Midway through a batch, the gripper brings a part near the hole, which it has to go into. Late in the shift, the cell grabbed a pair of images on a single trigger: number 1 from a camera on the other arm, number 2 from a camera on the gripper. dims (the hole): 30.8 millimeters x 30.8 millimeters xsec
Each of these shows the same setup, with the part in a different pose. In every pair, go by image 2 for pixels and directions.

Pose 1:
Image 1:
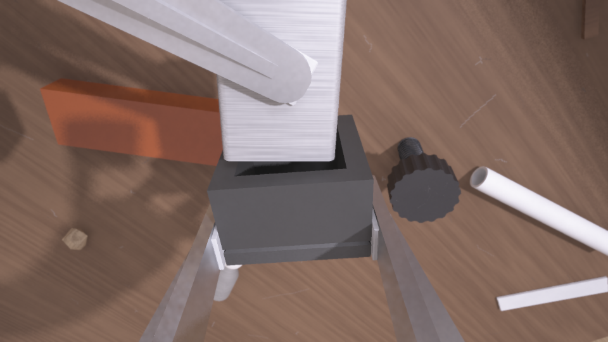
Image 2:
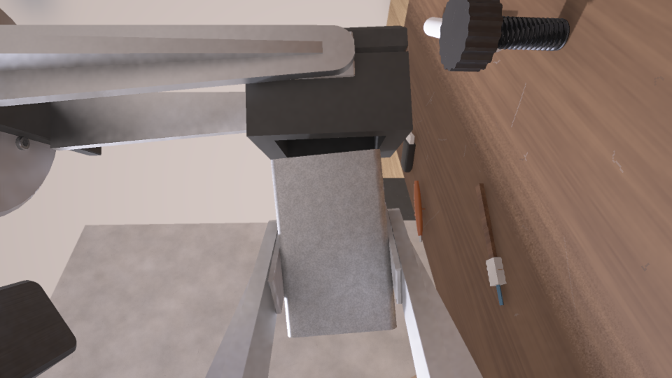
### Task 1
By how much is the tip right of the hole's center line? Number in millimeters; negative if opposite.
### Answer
-1

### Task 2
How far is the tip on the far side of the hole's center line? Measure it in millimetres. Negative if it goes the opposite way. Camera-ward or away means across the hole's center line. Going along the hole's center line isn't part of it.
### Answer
-3
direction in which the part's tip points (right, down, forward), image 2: [-0.10, -1.00, -0.02]

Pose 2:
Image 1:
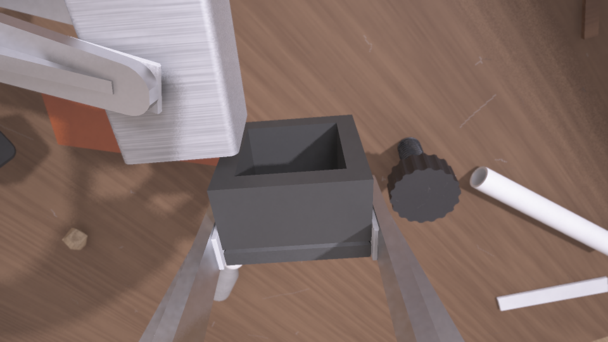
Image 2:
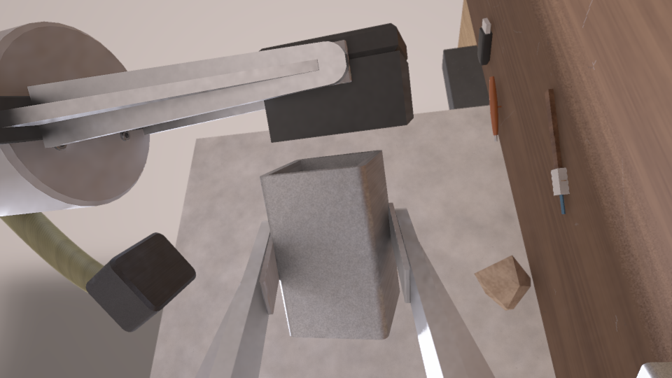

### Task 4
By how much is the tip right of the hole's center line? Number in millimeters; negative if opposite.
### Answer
-10

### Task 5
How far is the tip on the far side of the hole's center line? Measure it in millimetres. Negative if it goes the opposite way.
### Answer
-27
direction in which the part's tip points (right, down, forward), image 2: [-0.15, -0.97, -0.20]

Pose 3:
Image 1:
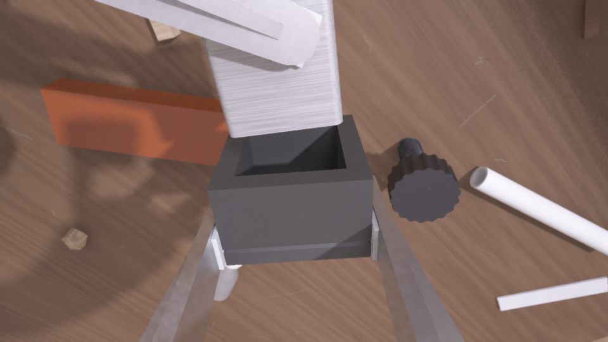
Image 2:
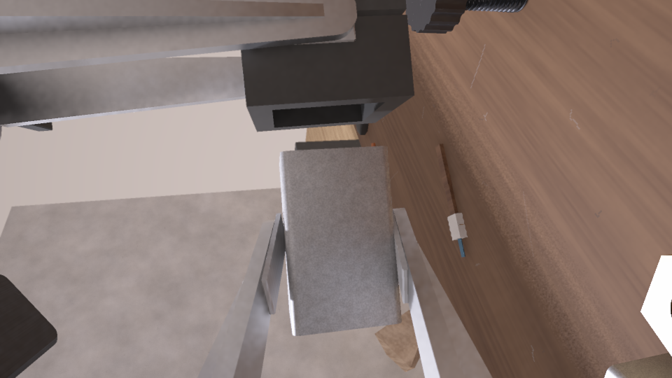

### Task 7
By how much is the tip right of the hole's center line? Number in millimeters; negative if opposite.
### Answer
0

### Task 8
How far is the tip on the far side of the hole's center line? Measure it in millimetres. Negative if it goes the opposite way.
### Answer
0
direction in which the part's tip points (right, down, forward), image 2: [-0.08, -1.00, 0.05]

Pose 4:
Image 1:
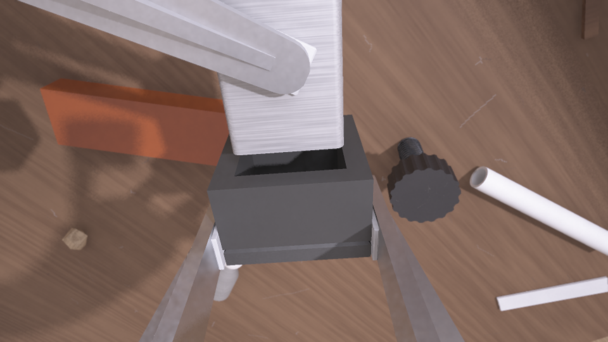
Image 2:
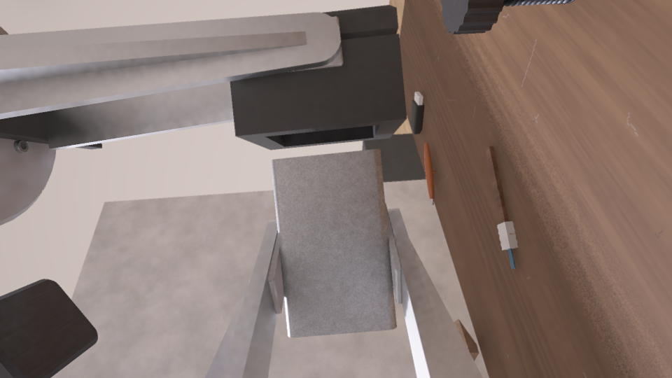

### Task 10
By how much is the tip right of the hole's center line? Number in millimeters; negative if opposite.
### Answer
0

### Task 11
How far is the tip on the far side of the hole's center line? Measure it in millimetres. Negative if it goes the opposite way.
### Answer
0
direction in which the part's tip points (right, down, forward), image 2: [-0.10, -1.00, -0.02]

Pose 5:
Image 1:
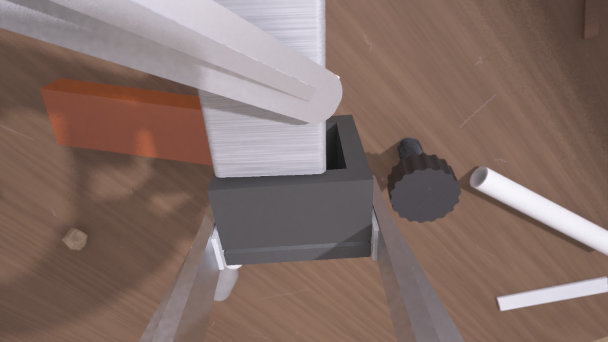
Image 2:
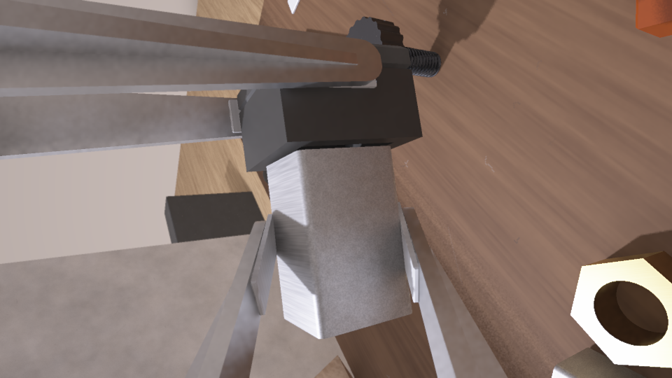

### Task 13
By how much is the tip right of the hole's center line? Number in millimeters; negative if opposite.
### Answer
-1

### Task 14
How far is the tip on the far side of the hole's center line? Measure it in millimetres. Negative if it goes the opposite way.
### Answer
-6
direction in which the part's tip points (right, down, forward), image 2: [-0.12, -0.99, 0.05]

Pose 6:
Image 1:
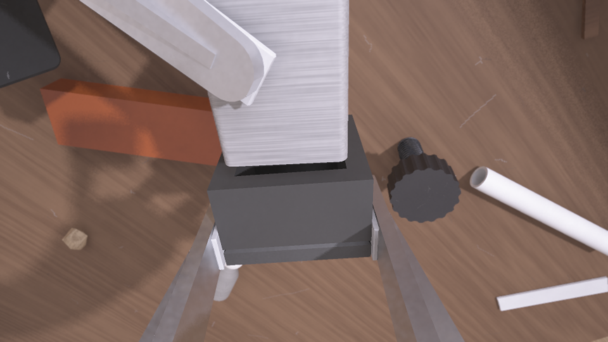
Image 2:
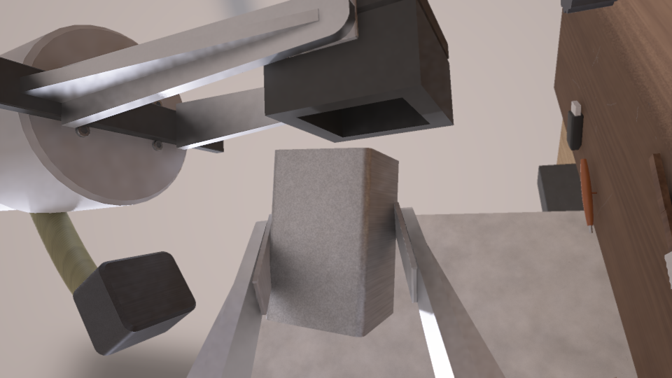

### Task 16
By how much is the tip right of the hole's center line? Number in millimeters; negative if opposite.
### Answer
-9

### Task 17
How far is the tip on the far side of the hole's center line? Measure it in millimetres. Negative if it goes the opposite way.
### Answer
4
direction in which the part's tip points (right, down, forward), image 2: [0.04, -1.00, 0.04]
